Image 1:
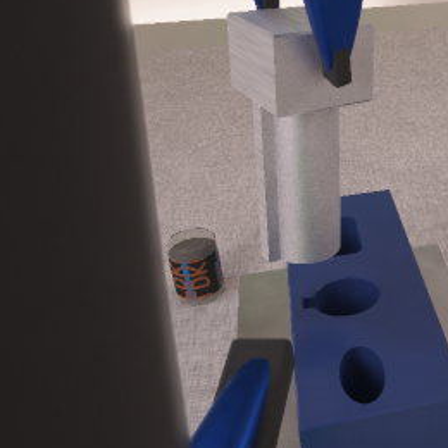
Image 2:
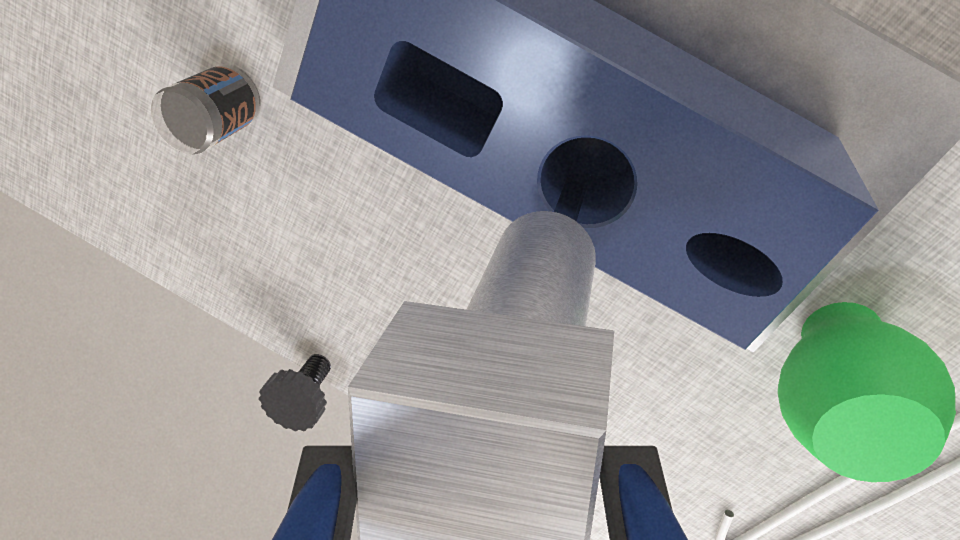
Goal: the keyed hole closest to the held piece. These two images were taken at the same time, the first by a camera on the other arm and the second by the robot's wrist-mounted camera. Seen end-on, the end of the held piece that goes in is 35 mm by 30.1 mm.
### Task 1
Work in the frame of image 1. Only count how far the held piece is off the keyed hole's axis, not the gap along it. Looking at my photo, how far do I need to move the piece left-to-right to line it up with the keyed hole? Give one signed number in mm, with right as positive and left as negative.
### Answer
+15.1 mm
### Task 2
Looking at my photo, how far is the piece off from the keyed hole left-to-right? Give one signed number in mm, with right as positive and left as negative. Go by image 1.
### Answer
-15.1 mm
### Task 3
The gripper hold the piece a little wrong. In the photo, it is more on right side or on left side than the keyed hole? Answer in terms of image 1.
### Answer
Left side
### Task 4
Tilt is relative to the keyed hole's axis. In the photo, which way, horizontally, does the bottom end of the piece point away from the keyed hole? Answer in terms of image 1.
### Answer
Left
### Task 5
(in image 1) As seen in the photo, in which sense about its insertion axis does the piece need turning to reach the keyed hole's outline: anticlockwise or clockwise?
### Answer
clockwise
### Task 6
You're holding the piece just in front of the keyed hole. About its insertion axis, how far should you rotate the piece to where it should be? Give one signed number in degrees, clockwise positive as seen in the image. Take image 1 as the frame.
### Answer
+24°
